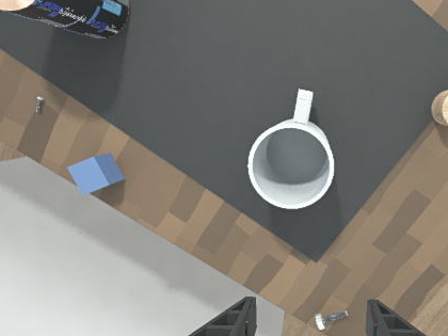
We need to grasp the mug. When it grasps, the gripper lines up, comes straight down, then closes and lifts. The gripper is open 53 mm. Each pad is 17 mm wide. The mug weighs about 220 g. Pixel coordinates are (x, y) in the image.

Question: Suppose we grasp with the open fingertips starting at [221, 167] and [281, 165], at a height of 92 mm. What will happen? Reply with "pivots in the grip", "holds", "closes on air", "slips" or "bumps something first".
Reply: holds
